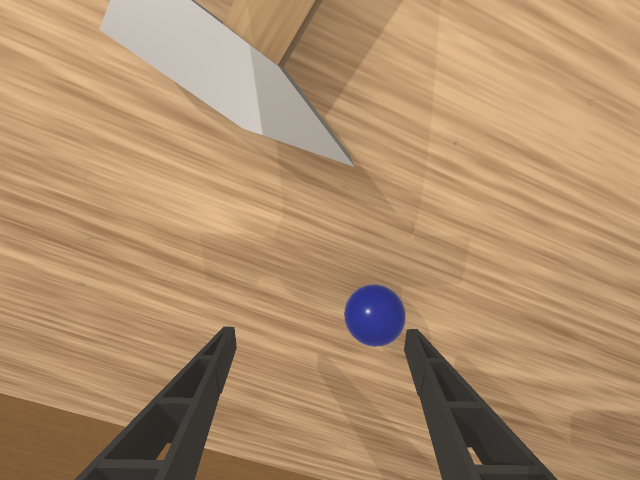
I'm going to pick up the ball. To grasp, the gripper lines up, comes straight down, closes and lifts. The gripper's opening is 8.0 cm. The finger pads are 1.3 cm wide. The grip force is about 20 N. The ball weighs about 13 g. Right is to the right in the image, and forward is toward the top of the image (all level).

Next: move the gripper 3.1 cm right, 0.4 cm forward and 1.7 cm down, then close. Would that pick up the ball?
No.

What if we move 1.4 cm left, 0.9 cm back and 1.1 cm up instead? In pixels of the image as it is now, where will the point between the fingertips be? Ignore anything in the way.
(288, 370)

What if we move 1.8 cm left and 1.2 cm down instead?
(284, 321)

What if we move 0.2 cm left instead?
(315, 338)

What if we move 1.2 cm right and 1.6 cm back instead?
(344, 363)
